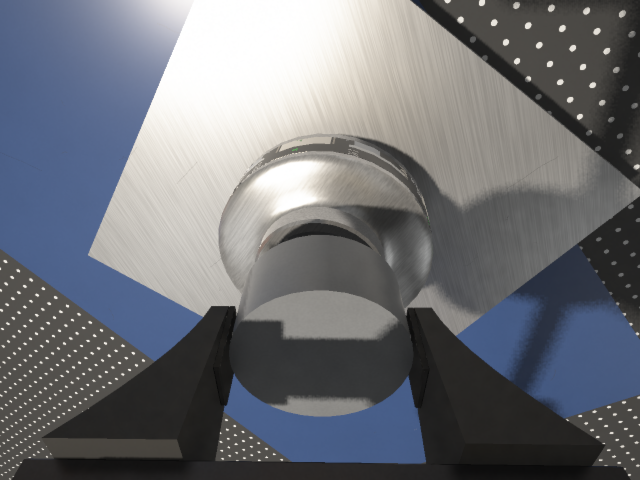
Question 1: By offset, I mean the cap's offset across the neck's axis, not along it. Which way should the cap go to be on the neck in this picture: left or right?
left

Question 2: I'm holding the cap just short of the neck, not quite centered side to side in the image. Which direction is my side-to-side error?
Rightward.

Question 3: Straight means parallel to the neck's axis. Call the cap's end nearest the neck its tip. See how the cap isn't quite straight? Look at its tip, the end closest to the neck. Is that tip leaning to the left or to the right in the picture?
Left

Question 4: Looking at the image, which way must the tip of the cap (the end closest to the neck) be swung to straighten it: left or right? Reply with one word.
right
